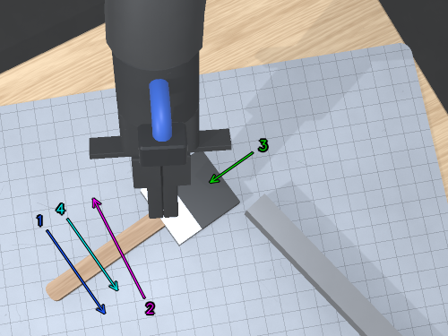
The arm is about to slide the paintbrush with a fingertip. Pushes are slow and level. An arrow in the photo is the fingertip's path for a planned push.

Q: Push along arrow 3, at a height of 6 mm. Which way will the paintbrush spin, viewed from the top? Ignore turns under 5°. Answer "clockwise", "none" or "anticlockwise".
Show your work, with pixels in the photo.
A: The push goes from [252, 152] to [210, 182].
In the photo, it goes mostly left.
The center of mass is at [159, 218].
The push's line passes through the center of mass.
Pushing left, through the center of mass, slides it with almost no turn.
Answer: none
